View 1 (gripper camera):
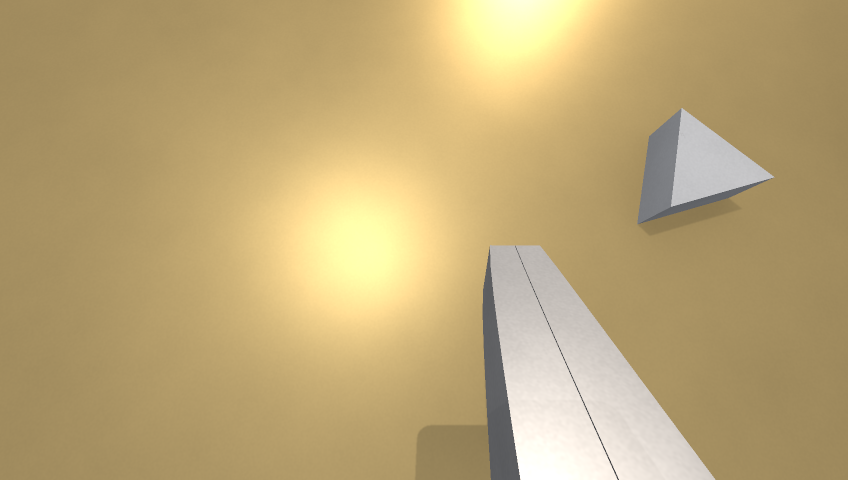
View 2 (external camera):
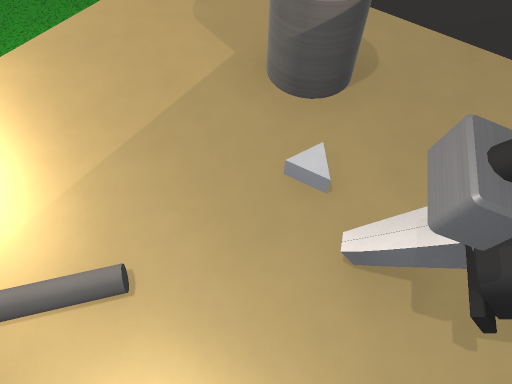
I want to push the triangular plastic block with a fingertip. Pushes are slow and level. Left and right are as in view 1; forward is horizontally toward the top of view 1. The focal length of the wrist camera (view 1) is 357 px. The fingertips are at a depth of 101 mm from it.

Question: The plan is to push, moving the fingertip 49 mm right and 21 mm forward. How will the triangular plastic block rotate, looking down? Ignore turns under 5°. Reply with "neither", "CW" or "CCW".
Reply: CCW

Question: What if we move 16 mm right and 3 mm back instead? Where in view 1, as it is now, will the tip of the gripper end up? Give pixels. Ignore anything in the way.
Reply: (566, 278)

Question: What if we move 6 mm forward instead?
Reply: (508, 247)
